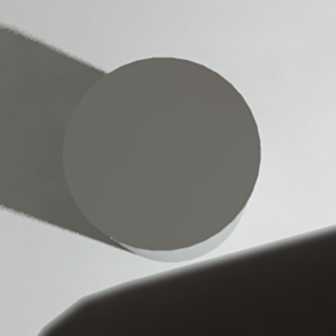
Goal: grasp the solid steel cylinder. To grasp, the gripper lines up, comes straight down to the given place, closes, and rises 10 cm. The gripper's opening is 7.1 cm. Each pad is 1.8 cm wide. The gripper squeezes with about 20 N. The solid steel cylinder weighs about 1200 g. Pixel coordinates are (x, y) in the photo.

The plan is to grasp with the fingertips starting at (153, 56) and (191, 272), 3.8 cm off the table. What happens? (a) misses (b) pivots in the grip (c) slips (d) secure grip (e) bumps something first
d
